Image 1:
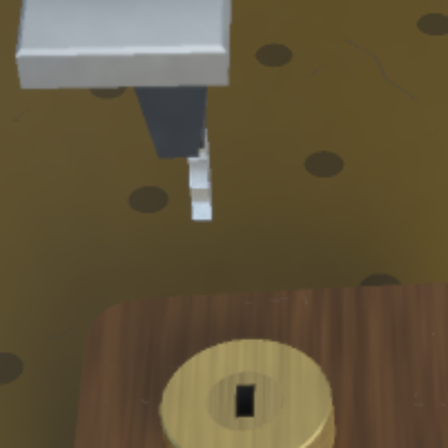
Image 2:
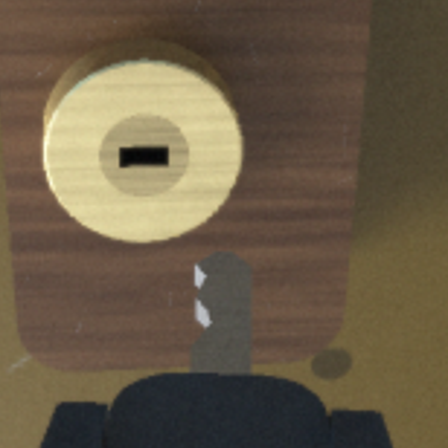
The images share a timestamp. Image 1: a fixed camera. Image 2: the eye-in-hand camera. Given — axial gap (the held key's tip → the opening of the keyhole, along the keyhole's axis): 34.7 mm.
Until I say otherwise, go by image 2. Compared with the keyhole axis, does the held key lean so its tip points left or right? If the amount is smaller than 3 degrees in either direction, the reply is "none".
right
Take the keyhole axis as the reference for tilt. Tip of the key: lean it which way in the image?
Left
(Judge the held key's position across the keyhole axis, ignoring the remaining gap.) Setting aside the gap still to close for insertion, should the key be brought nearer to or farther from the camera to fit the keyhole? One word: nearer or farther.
farther
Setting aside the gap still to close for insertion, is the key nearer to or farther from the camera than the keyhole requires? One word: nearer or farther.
nearer
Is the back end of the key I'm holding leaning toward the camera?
No.
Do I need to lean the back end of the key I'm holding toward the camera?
Yes.
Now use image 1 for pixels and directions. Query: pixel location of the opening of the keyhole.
x=244, y=400
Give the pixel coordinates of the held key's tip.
x=203, y=215
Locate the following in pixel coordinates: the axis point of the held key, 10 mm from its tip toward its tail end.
x=199, y=173
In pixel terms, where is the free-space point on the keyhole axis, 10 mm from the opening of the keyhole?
x=238, y=358
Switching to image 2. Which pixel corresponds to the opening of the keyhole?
x=144, y=156
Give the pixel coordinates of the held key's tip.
x=223, y=260
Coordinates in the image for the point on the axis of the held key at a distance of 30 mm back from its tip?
x=218, y=421
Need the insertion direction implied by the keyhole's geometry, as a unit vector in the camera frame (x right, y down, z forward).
[-0.09, -0.62, 0.78]
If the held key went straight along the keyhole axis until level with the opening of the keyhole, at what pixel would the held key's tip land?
x=196, y=135
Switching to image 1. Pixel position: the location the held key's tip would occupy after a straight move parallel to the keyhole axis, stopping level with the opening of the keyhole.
x=227, y=368
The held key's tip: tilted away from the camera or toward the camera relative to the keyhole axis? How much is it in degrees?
away, 7 degrees
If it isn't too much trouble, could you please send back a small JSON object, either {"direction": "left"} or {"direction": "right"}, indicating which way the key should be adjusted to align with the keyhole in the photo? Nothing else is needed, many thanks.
{"direction": "right"}
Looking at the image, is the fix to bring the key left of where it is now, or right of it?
The fix is to bring it right.
